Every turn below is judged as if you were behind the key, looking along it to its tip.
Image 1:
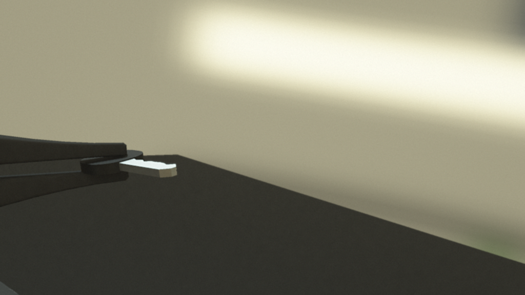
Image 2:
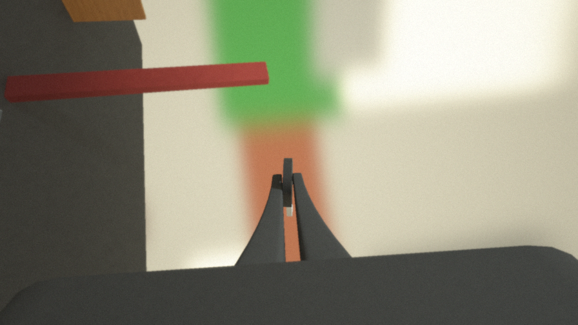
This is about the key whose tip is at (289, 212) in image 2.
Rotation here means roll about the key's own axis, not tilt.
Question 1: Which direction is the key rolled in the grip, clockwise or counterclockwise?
clockwise

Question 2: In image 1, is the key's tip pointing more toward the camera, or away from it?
toward
